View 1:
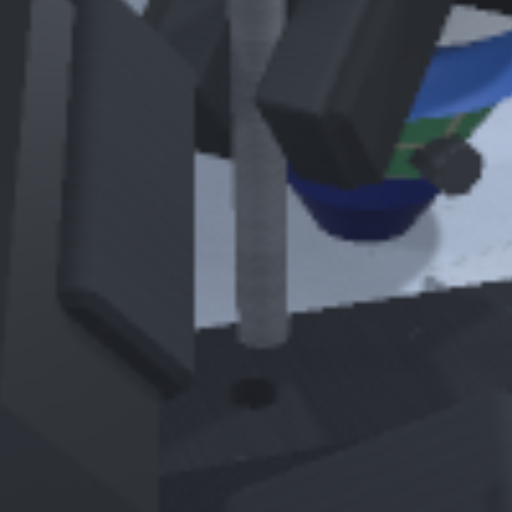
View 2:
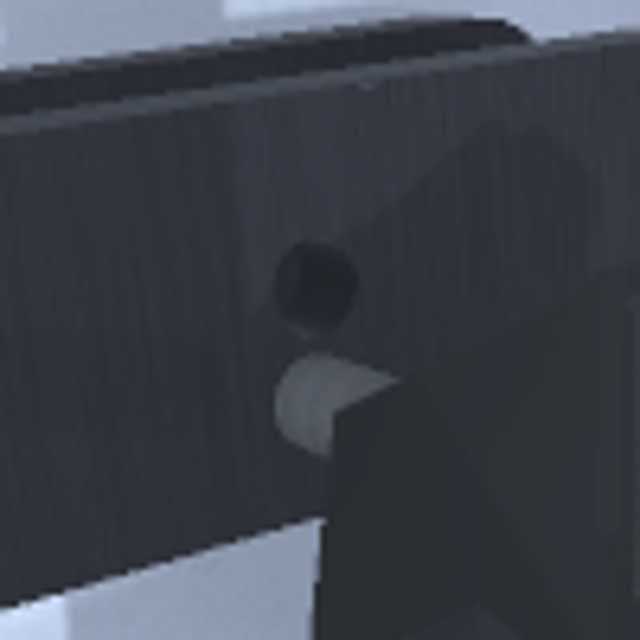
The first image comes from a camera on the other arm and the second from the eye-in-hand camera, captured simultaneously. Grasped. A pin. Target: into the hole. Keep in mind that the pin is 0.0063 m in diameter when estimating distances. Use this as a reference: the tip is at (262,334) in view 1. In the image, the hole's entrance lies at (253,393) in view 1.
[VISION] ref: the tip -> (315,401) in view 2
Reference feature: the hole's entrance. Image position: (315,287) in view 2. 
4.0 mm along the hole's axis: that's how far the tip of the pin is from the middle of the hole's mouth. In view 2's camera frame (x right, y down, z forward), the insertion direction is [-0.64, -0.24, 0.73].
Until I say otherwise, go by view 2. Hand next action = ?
Tilt the pin's rear end 2° towards the camera, pivoting on its tip. Shift the pin 7.3 mm up in the image. Then push it straight in.
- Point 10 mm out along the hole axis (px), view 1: (255,324)
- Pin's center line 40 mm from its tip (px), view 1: (257,37)
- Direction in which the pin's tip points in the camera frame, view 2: [-0.67, -0.26, 0.70]
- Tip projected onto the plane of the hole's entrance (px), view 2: (284,390)
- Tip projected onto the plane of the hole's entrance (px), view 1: (262,361)
